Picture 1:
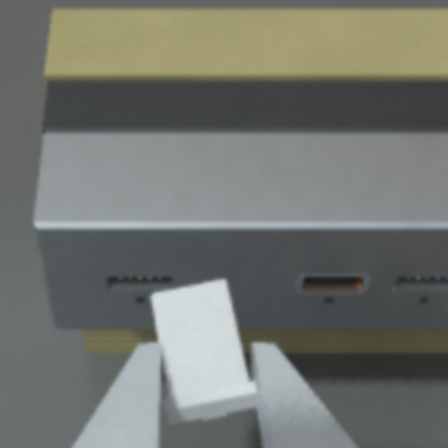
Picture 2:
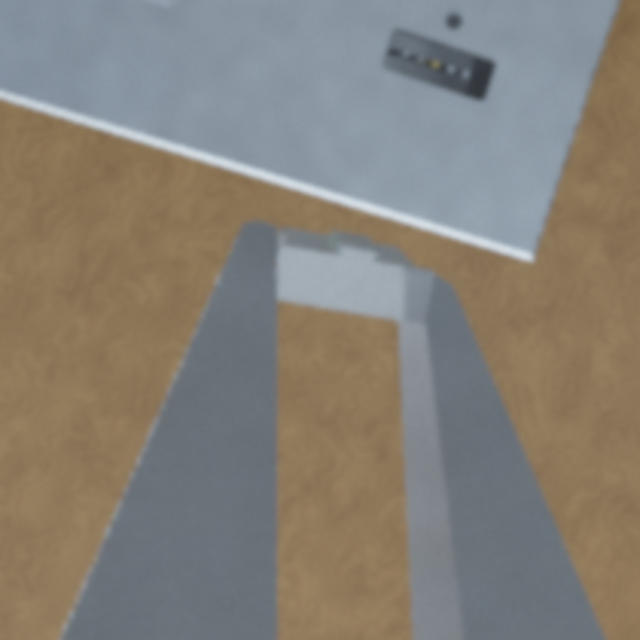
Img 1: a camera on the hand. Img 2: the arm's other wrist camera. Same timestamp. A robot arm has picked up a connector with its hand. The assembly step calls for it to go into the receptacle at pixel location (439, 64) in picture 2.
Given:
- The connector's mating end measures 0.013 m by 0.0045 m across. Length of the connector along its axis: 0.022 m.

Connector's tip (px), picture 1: [189, 292]
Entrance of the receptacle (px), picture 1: [139, 284]
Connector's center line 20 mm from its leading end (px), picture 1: [210, 396]
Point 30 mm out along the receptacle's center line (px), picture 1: [136, 417]
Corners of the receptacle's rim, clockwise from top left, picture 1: [105, 276], [173, 276], [173, 291], [107, 291]
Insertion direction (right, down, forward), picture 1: [0.00, -0.78, 0.62]
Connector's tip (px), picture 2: [336, 257]
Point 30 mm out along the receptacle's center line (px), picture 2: [523, 76]
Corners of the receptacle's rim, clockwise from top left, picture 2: [393, 26], [497, 61], [484, 102], [379, 68]
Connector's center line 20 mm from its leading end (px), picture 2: [351, 282]
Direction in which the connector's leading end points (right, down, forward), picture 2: [-0.05, -0.08, 1.00]
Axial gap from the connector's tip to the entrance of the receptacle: 18.6 mm
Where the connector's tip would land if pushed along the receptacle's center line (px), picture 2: [302, 231]
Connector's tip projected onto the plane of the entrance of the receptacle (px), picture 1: [188, 209]

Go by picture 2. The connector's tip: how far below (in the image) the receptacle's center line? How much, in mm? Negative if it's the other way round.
+19.7

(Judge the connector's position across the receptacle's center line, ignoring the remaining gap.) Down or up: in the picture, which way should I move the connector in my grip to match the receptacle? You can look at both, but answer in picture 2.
up

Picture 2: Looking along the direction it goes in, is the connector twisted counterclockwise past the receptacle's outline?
Yes.

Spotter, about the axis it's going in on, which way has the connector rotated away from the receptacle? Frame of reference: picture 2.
Counterclockwise

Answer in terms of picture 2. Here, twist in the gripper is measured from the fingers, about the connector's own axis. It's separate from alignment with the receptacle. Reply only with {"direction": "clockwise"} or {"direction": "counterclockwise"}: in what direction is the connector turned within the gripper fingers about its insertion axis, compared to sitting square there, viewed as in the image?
{"direction": "counterclockwise"}

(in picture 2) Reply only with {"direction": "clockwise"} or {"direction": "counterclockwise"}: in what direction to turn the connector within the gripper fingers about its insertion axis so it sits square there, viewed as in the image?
{"direction": "clockwise"}

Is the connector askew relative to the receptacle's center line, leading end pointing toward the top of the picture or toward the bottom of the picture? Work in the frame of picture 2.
Down

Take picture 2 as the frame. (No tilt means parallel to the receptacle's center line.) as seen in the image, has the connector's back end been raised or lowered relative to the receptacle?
it's been raised.

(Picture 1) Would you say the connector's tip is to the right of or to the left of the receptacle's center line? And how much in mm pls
Right, 9.3 mm

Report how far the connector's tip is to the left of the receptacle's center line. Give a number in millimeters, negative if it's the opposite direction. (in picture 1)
-9.3
